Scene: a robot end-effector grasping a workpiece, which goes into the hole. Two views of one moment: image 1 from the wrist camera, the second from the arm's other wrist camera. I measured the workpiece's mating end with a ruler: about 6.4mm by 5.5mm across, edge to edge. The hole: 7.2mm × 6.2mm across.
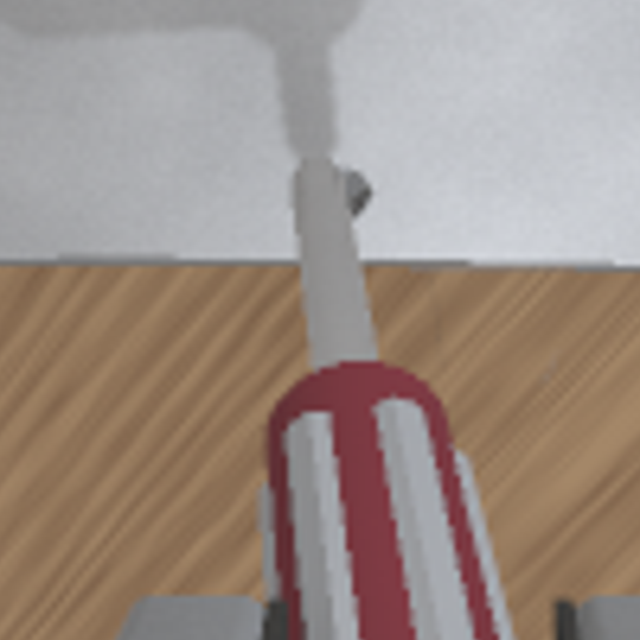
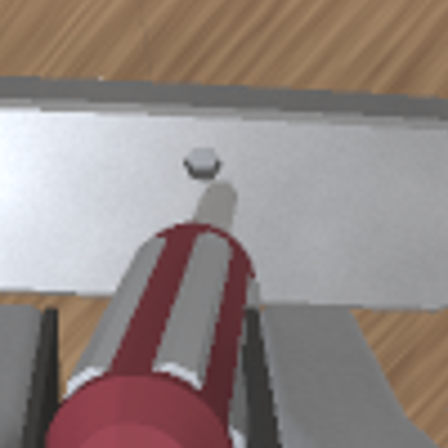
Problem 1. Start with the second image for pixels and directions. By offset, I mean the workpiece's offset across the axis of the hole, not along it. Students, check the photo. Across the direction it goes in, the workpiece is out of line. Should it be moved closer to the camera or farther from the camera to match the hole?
Closer

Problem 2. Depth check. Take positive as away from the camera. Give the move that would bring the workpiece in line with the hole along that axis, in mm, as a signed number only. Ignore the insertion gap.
-4.0

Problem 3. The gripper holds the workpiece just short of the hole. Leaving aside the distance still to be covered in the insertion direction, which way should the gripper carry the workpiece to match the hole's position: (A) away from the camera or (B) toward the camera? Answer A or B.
B

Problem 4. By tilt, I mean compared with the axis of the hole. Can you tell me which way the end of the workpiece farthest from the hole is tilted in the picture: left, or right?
Left

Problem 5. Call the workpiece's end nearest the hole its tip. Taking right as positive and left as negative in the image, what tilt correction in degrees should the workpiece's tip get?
-4°

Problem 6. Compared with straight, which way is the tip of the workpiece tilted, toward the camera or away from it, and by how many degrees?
Away from the camera, 7°

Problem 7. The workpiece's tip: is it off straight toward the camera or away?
Away, by 7°.

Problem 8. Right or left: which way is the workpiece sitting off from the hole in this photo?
right

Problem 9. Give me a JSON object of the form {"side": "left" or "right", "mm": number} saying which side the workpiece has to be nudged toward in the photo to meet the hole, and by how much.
{"side": "left", "mm": 3.0}

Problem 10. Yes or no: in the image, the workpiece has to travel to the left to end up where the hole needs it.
Yes
